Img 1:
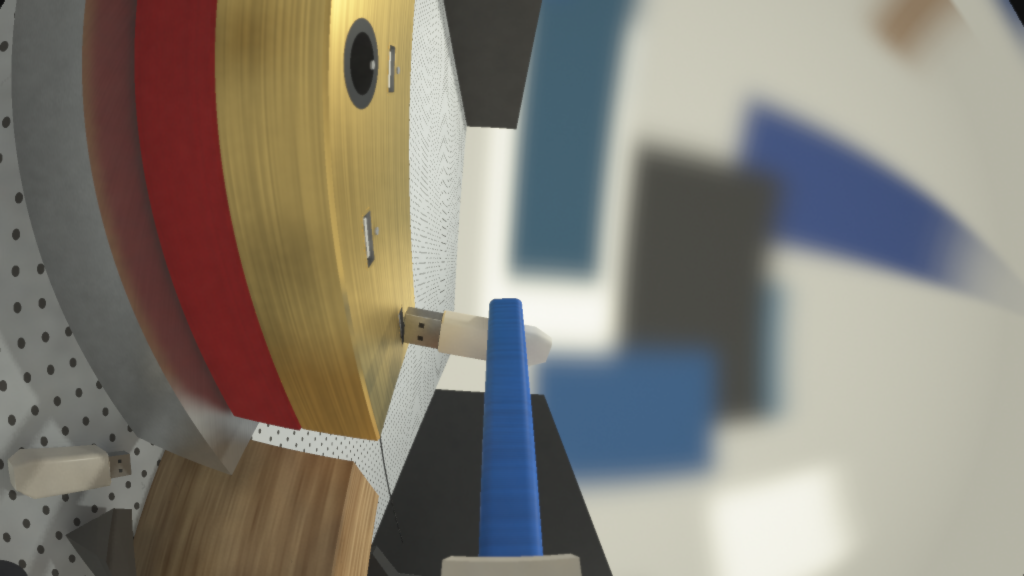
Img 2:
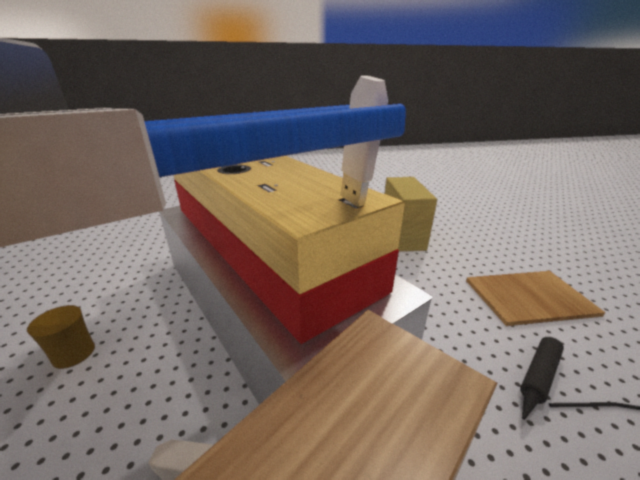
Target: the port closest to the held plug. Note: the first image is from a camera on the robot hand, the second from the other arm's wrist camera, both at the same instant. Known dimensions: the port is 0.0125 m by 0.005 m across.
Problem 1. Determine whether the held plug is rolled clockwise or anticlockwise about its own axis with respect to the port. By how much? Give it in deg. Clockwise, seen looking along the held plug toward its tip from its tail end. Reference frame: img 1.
0 degrees

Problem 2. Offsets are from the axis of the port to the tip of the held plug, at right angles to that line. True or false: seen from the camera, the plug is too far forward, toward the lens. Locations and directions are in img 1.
False

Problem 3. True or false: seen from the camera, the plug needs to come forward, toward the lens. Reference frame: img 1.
True

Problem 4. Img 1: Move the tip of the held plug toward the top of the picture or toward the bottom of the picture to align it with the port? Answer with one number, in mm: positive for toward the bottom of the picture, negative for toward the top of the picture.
0.5

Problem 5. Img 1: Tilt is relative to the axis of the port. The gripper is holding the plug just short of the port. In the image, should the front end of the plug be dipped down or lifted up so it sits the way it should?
down

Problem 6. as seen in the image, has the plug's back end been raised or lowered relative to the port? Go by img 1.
it's been lowered.

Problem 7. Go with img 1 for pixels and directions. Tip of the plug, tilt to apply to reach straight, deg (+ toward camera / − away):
-5°
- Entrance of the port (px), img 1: (401, 326)
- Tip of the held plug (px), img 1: (405, 324)
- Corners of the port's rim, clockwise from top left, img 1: (401, 305), (405, 336), (401, 345), (398, 314)
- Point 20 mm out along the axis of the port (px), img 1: (462, 330)
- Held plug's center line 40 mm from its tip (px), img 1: (523, 345)
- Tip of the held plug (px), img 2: (352, 200)
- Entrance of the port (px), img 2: (350, 202)
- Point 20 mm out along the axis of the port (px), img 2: (353, 157)
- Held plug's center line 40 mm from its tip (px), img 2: (368, 104)
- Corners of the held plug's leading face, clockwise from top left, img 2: (339, 195), (347, 193), (365, 205), (357, 207)
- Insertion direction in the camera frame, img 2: [0.00, 0.87, 0.49]
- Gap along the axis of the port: 1.0 mm
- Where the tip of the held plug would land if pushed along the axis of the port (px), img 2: (352, 202)
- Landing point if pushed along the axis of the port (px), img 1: (402, 324)

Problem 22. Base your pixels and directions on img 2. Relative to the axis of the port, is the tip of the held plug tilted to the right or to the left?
Left

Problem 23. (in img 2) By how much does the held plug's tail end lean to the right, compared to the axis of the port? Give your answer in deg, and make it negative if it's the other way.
5
